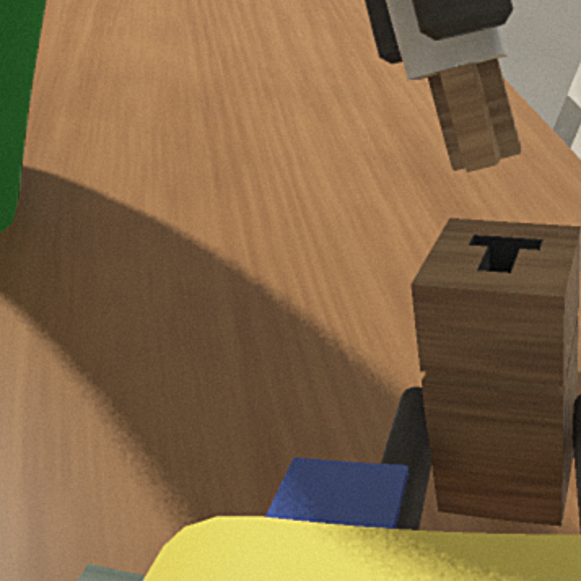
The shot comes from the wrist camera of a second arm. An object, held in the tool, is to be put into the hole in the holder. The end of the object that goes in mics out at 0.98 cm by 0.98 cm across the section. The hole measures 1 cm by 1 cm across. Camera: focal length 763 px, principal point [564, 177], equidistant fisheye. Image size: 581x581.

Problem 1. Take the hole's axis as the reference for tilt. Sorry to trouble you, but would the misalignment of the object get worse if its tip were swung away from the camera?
No

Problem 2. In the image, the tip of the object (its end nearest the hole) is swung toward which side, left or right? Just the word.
right

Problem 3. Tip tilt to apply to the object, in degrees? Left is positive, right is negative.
+13°

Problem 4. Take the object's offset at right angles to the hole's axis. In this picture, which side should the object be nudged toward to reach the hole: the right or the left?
It should be nudged toward the right.
